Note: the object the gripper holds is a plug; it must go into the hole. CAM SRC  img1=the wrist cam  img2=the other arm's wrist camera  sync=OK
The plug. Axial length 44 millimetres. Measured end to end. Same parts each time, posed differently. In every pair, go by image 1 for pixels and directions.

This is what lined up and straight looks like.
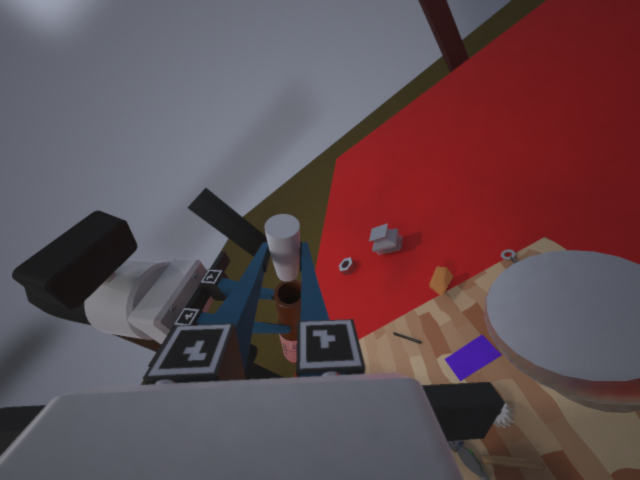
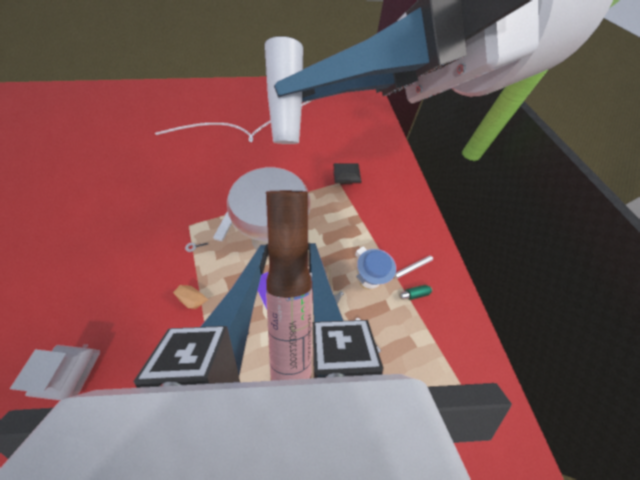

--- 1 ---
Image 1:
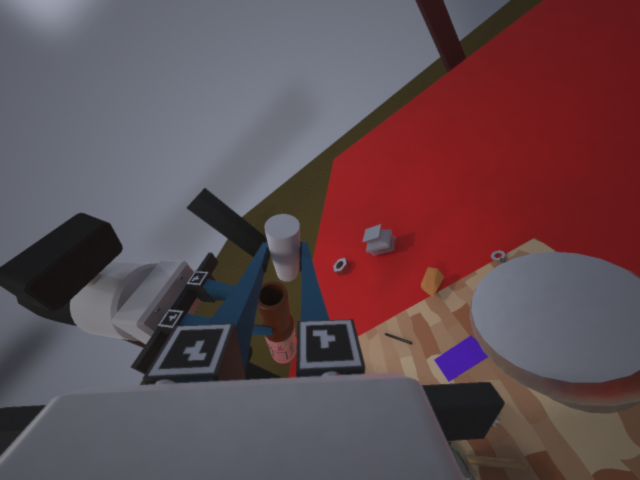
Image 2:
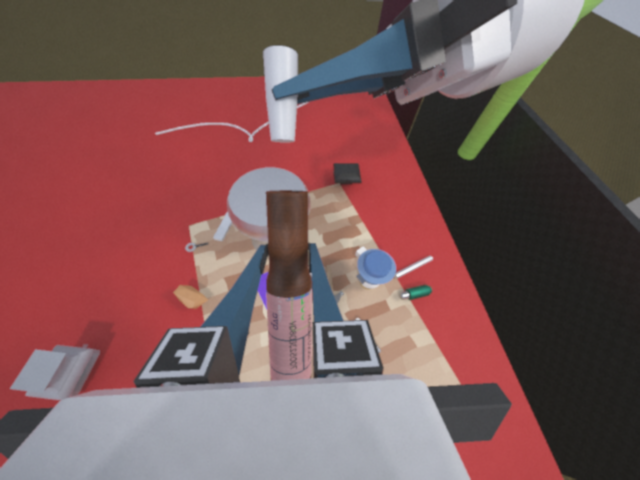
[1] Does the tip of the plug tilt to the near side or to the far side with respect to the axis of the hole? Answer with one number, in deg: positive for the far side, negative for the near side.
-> 0.0
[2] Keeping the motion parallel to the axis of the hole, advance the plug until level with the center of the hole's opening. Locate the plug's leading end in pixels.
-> (290, 294)
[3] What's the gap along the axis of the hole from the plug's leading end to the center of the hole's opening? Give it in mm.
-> 28.8 mm

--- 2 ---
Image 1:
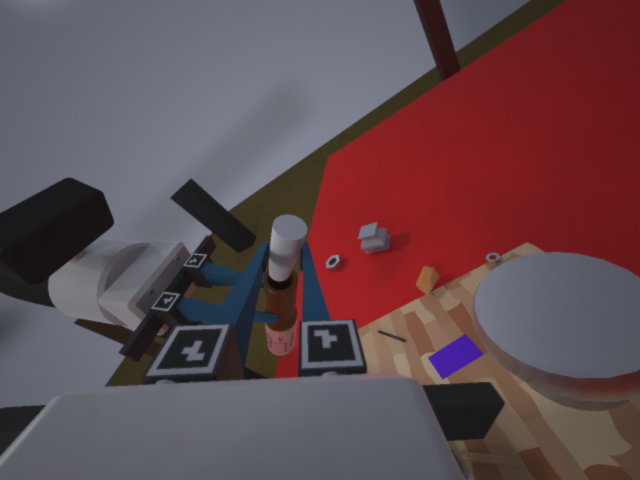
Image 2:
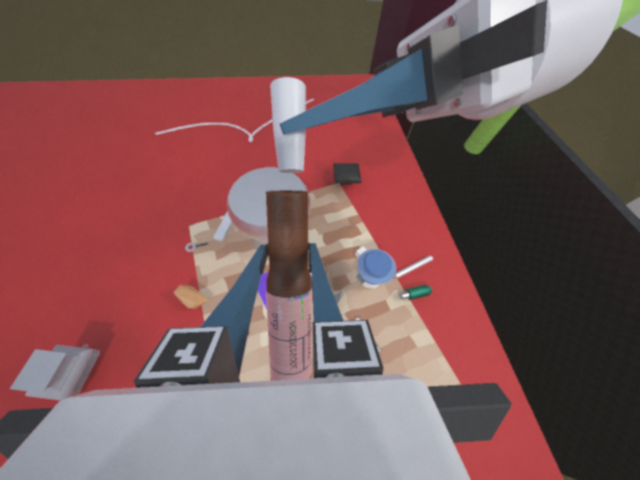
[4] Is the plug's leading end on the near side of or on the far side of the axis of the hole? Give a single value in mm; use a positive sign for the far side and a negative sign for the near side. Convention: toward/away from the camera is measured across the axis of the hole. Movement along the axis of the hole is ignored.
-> -2.3
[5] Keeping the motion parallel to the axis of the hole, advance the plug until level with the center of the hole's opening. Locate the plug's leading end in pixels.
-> (279, 281)
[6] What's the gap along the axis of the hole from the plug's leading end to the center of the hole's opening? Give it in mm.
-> 11.2 mm

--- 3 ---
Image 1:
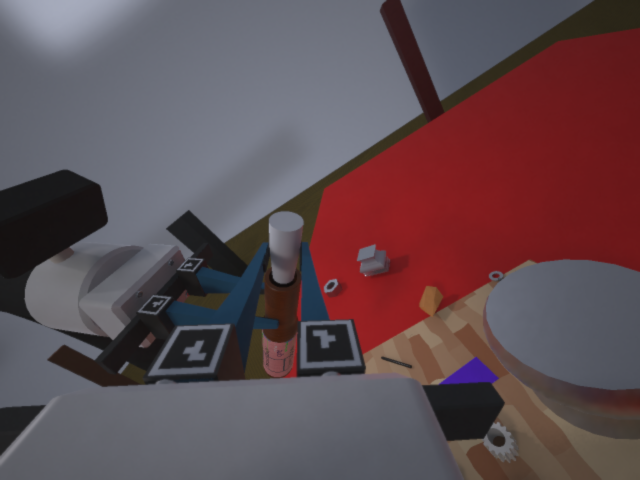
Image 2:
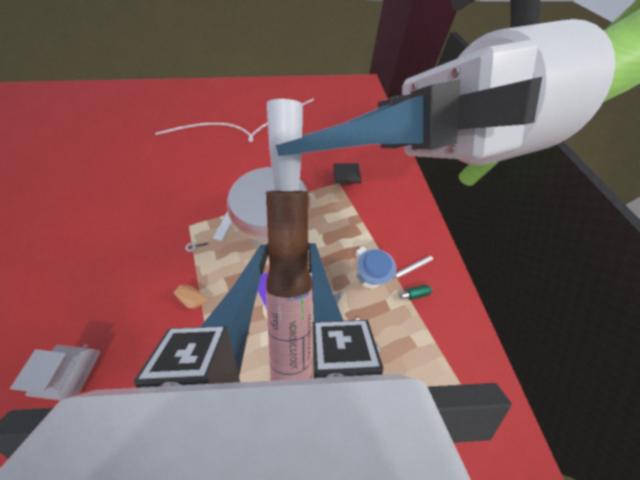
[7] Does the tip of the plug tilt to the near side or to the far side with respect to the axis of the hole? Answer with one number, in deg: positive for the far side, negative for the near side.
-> 0.0
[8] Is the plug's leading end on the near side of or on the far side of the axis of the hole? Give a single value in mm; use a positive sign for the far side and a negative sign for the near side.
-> +0.2
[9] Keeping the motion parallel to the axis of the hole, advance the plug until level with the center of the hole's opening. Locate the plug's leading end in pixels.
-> (283, 276)
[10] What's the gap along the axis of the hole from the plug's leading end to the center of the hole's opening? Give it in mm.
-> 0.7 mm

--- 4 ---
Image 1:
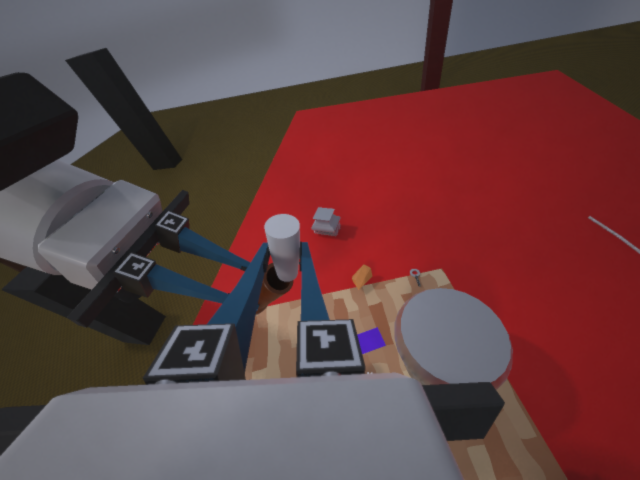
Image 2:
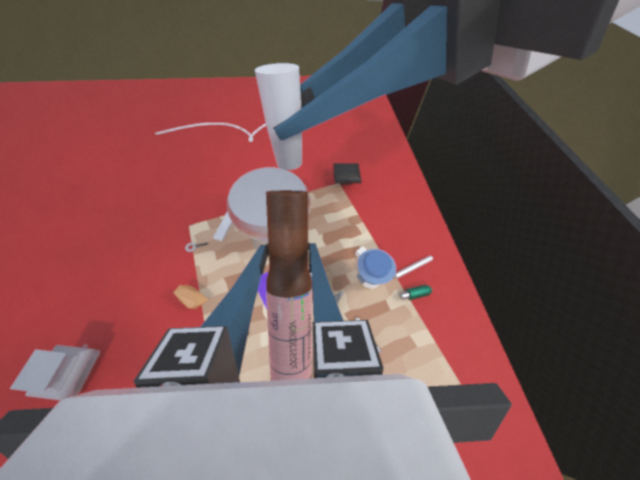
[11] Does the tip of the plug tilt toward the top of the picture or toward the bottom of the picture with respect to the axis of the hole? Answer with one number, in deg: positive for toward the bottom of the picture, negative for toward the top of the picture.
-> +11.7
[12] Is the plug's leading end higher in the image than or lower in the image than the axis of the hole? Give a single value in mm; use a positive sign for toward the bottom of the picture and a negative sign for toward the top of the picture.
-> +1.7
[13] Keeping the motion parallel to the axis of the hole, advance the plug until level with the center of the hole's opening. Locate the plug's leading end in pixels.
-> (278, 279)
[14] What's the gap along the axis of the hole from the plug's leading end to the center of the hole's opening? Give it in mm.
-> 15.3 mm
